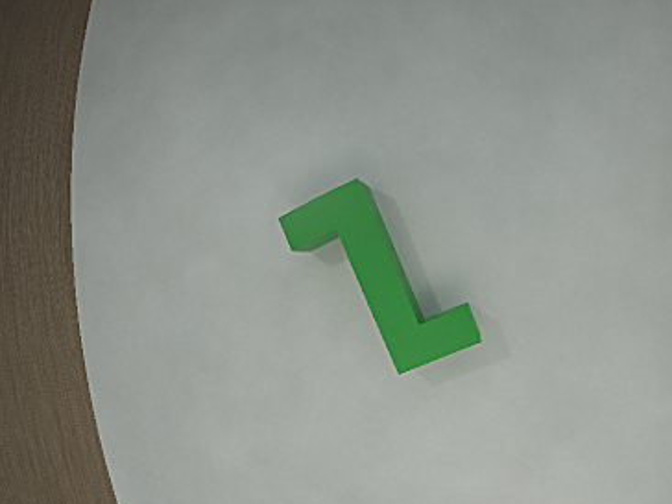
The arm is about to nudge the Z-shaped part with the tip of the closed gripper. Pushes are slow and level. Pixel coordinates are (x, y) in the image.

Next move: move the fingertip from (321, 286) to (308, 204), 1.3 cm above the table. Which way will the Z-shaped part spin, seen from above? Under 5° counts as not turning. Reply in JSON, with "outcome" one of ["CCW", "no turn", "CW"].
{"outcome": "CW"}
